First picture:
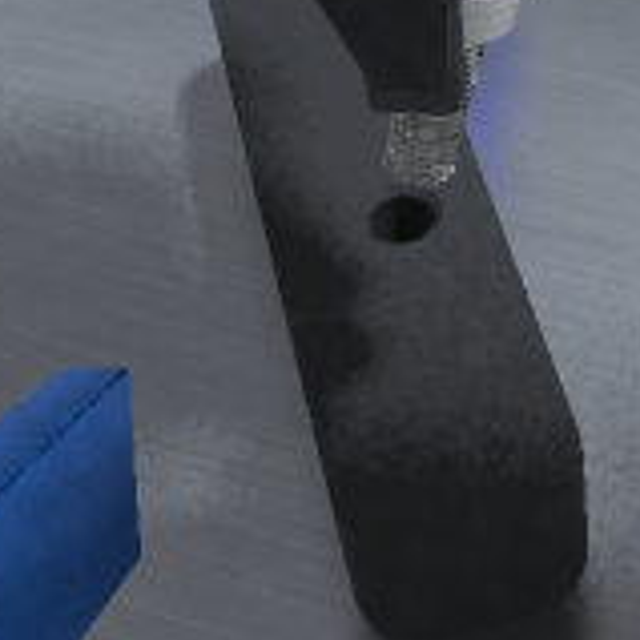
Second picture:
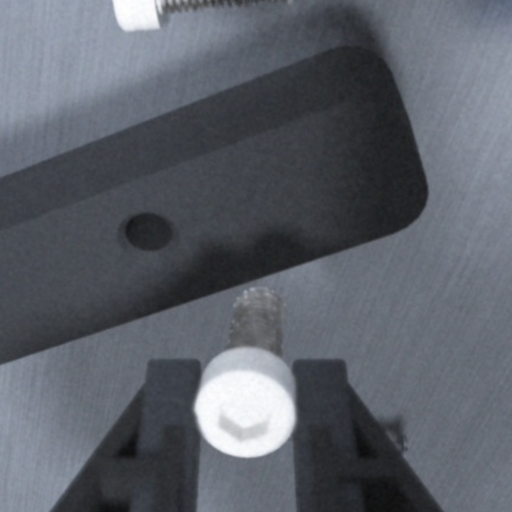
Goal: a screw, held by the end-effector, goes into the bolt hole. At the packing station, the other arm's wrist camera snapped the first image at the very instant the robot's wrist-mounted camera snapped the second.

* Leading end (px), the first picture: (418, 164)
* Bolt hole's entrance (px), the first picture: (399, 212)
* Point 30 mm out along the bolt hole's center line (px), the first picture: (373, 42)
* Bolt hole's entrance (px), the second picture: (148, 237)
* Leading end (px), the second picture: (260, 309)
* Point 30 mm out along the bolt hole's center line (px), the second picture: (131, 351)
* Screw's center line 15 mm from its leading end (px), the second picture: (252, 359)
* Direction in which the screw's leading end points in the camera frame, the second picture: [0.08, -0.38, 0.92]
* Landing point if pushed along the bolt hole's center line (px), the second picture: (258, 196)
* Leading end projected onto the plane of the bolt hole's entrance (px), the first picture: (442, 335)
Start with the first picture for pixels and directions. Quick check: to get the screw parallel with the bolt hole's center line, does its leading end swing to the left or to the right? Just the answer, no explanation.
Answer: Right
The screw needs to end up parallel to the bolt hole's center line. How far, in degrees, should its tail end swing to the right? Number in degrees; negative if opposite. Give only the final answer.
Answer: -15
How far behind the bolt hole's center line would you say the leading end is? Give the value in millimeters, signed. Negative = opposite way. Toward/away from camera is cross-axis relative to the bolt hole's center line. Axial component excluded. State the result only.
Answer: -22
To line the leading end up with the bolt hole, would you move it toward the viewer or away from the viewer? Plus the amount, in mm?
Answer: 22 mm away
